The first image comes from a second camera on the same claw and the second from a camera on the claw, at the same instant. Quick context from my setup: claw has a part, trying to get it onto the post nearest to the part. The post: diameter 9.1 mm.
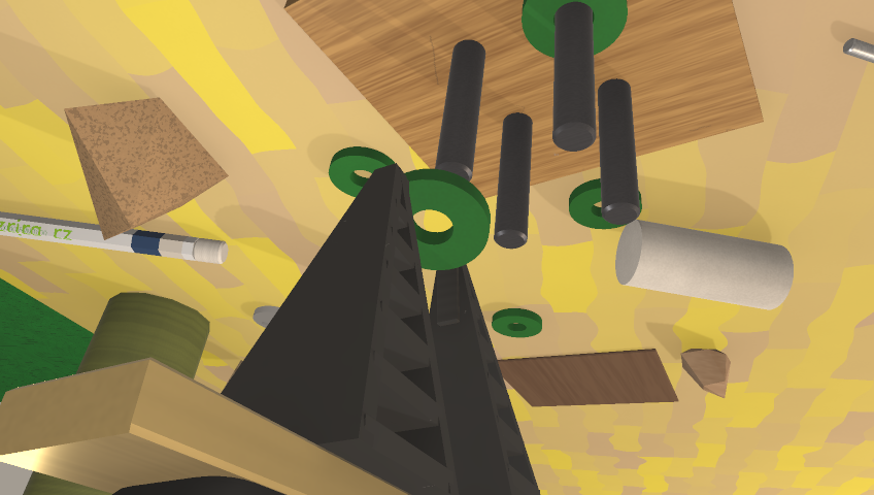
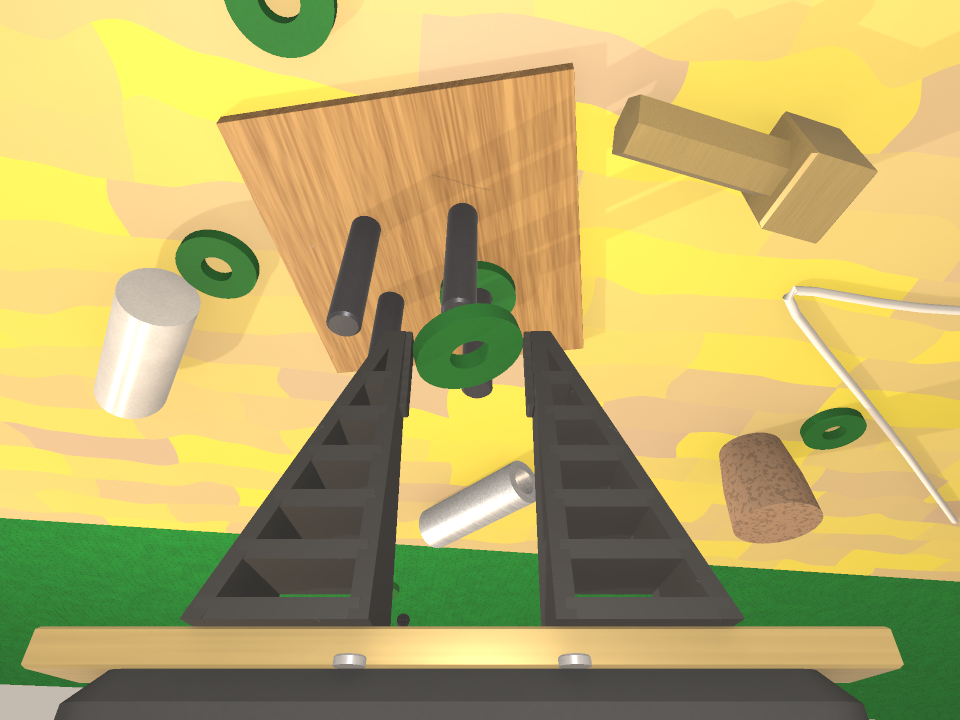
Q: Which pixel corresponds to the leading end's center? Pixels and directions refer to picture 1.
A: [434, 215]
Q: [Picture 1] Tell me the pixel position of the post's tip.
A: [453, 176]
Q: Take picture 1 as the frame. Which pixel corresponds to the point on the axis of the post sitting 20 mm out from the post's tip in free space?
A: [443, 247]
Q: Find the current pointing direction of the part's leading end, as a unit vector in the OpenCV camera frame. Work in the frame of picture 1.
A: [0.14, -0.64, 0.75]
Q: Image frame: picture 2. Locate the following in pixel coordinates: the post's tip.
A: [458, 313]
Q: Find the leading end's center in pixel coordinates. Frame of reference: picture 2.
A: [465, 340]
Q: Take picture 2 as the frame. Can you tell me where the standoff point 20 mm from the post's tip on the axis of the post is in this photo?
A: [456, 372]
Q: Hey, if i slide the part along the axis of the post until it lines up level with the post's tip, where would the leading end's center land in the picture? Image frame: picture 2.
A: [466, 306]
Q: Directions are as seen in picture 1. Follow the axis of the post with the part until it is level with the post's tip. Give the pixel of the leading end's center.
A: [440, 173]
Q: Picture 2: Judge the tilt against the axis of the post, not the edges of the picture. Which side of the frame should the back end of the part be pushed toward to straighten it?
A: Left
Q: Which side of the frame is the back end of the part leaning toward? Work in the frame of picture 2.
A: Right
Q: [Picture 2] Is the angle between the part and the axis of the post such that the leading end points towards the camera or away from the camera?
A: Towards
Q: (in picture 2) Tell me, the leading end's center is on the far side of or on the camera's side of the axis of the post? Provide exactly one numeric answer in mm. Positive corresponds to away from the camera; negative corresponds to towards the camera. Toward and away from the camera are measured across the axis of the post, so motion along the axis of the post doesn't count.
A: -3
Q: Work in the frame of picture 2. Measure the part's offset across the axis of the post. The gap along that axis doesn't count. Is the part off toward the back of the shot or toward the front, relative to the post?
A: Toward the front
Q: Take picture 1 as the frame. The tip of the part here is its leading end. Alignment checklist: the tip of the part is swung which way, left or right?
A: right
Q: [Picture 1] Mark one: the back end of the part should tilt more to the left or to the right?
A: right
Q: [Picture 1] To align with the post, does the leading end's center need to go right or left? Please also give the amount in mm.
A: Right, 3 mm
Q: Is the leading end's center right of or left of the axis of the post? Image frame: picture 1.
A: Left
